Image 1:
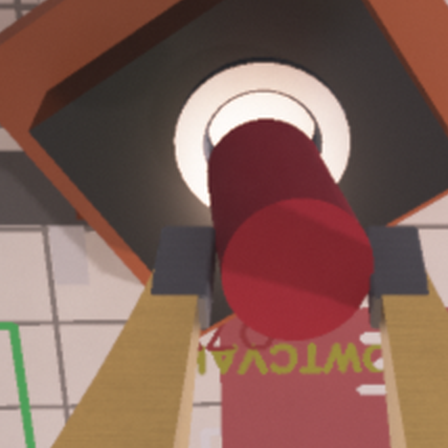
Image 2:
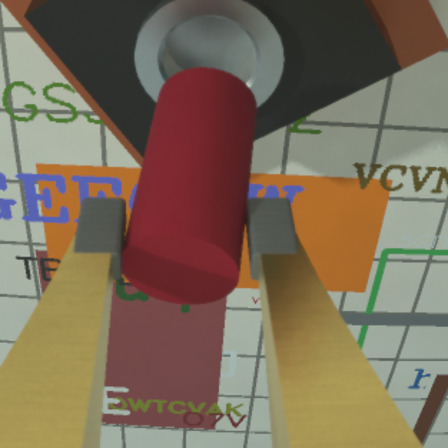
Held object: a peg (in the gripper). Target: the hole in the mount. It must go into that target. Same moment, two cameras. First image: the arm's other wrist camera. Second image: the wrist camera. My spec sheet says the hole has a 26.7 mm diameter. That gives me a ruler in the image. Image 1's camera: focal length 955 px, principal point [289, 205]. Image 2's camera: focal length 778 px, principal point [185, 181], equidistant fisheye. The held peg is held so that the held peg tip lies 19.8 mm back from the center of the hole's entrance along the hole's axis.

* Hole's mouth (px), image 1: [262, 146]
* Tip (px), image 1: [264, 175]
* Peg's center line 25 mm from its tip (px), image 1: [278, 213]
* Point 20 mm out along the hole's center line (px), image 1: [264, 184]
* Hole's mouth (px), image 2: [209, 60]
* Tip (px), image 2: [207, 105]
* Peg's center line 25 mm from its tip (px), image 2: [195, 175]
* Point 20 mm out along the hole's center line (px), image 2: [207, 99]
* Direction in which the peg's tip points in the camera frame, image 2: [0.13, -0.74, 0.66]
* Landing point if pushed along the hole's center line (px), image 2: [209, 67]
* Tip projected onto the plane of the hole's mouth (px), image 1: [262, 137]
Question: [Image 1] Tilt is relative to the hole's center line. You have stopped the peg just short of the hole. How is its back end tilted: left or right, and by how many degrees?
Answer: Right, 5.2°
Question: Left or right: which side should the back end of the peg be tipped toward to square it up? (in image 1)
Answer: Left
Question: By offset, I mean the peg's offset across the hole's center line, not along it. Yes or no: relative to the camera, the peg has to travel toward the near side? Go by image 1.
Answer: No
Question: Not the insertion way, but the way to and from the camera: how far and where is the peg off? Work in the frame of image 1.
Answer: 2.2 mm too close to the camera
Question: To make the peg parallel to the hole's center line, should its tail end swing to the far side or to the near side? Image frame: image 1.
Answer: Far side
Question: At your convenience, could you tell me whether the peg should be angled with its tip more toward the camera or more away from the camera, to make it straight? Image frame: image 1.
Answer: Toward
